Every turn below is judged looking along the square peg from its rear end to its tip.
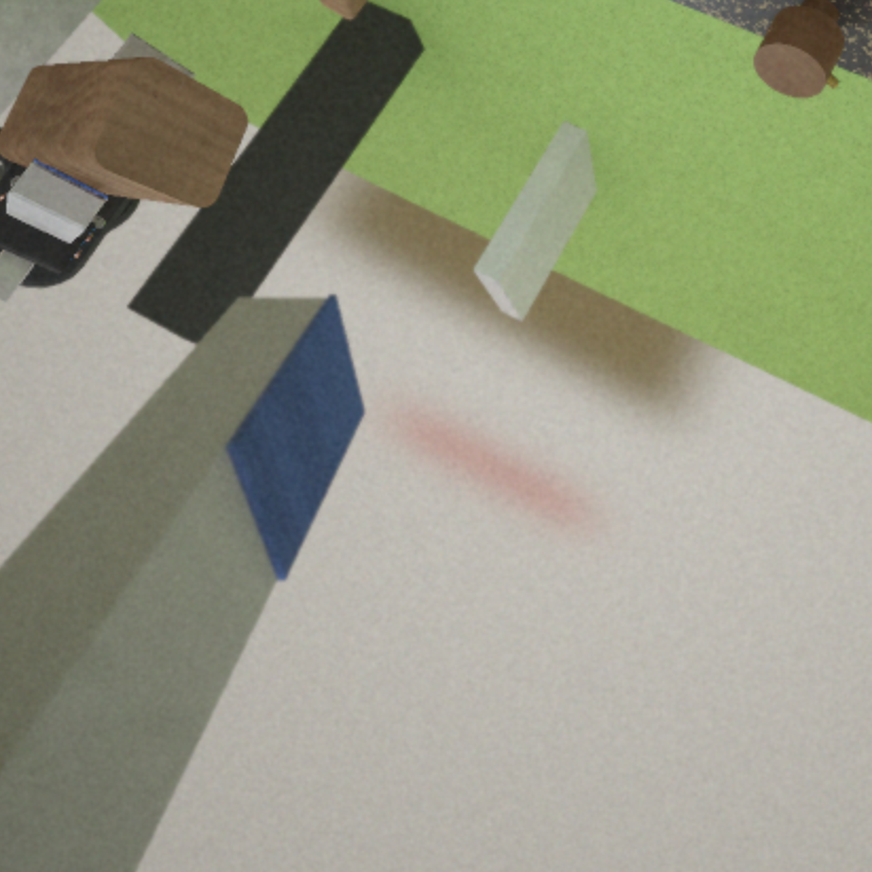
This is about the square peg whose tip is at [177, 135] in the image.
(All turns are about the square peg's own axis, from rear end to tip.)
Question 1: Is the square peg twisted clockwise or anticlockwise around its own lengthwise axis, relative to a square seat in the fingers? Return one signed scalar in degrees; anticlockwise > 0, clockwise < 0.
-10
